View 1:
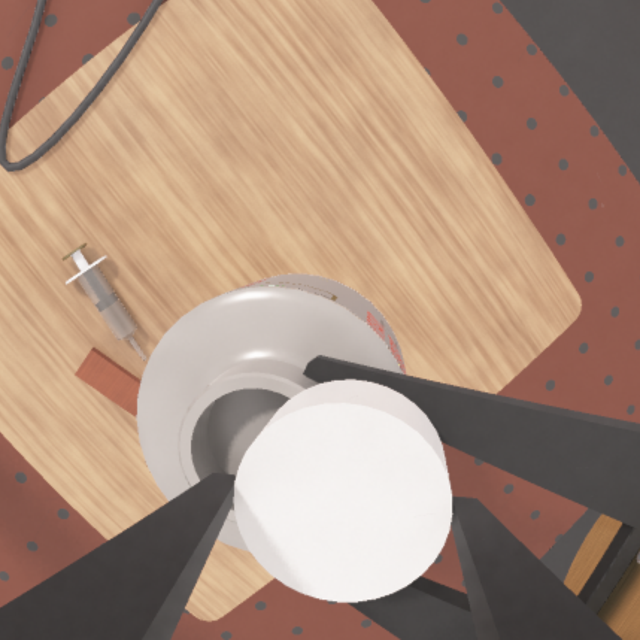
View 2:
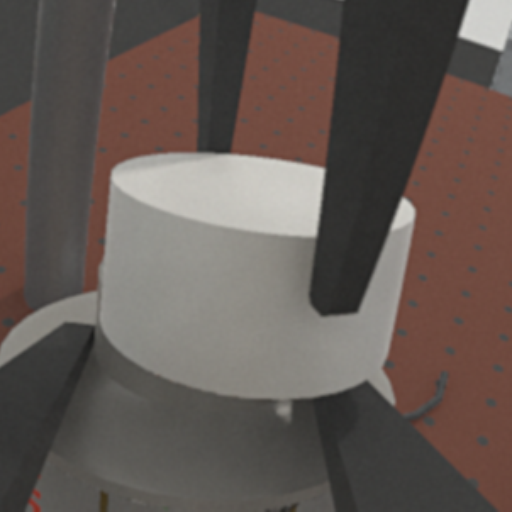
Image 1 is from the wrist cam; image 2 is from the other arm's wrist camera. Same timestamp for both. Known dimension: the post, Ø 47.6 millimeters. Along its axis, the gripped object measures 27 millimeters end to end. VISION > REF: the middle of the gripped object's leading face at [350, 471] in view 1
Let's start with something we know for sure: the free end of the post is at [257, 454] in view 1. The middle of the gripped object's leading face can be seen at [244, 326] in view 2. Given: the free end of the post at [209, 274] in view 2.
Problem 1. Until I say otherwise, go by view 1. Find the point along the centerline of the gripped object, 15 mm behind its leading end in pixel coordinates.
[345, 491]

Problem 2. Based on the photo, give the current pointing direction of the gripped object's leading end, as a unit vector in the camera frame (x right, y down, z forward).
[0.08, -0.05, 1.00]

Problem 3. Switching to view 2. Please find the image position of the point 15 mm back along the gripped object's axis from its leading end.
[255, 250]

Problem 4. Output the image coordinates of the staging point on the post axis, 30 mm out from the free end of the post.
[225, 140]

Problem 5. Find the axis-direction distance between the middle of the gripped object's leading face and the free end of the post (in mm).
1

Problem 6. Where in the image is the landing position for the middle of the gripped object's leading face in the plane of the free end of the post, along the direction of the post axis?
[243, 333]

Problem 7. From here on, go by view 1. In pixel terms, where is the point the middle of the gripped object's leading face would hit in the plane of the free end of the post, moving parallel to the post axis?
[350, 470]

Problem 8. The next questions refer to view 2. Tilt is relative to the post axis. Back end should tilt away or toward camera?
toward

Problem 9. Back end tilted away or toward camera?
away

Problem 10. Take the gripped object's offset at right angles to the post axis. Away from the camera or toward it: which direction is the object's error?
Toward the camera.

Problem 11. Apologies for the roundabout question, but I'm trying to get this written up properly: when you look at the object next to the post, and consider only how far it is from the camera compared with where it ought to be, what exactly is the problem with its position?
It's too close to the camera
